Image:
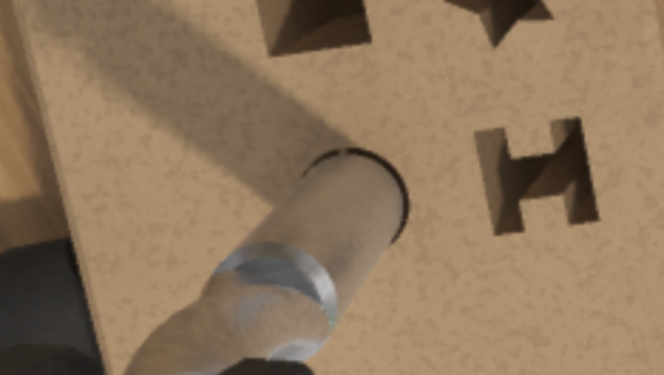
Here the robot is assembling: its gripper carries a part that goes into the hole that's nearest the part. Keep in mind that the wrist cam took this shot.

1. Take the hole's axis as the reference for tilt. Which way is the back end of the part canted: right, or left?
It's canted right.

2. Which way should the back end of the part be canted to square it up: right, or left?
It should be canted left.

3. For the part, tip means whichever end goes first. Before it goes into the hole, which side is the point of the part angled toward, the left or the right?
It's angled toward the left.

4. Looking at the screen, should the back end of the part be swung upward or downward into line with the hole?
downward
